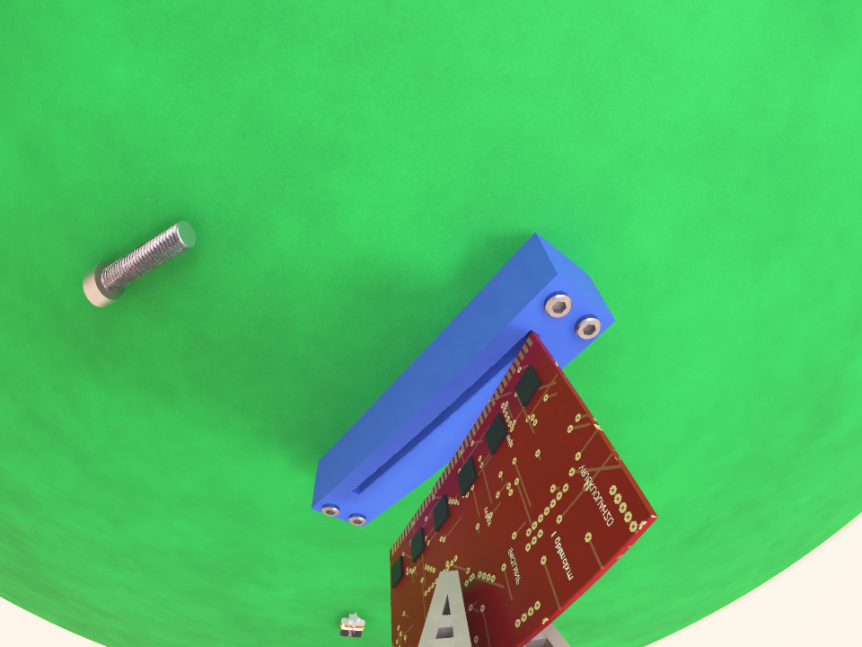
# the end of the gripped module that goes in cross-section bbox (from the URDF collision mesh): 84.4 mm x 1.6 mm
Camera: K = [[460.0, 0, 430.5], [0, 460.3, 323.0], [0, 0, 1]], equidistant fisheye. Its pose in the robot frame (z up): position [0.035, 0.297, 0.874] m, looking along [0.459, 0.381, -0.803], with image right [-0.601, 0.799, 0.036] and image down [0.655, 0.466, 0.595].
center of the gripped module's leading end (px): (453, 460)
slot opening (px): (429, 429)
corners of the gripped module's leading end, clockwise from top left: (527, 338), (532, 340), (396, 547), (392, 546)
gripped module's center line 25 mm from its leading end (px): (466, 526)
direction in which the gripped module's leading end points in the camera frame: [-0.08, -0.38, 0.92]
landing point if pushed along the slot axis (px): (451, 432)
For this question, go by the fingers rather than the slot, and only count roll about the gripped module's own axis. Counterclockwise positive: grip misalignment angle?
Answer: -27°
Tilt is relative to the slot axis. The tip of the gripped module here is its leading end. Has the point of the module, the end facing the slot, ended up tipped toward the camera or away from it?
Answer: Away from it
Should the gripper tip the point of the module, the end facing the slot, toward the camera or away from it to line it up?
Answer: Toward the camera
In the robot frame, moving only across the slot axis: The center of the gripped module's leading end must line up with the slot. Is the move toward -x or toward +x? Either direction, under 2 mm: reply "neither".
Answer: +x
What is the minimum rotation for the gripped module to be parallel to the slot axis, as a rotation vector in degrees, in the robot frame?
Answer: [-7, 13, 0]
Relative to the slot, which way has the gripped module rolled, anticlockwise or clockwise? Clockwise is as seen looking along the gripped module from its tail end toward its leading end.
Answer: anticlockwise
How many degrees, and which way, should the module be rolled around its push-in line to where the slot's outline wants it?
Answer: 10° clockwise.
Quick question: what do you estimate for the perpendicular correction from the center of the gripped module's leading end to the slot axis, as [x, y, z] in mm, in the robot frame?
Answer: [2.5, -5.9, 0.0]
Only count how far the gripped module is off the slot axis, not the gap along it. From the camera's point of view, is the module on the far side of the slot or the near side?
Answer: The far side
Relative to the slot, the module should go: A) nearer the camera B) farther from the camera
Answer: A
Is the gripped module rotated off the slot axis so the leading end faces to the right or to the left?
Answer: left
